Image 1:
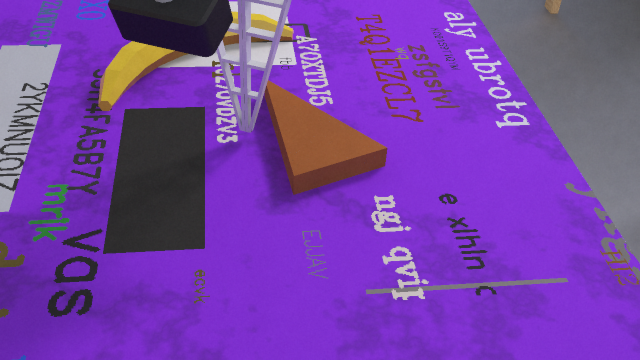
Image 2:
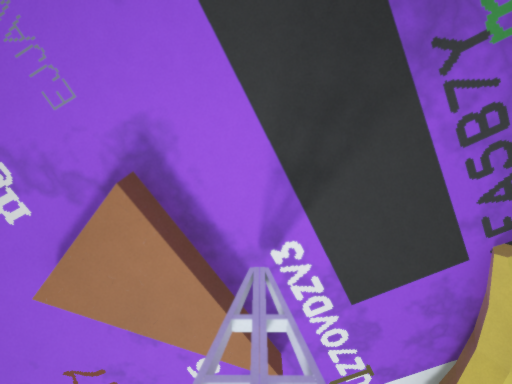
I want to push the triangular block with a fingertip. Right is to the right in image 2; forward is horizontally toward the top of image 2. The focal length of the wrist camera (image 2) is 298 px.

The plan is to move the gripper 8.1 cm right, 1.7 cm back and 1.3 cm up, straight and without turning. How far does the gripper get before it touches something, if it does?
All the way
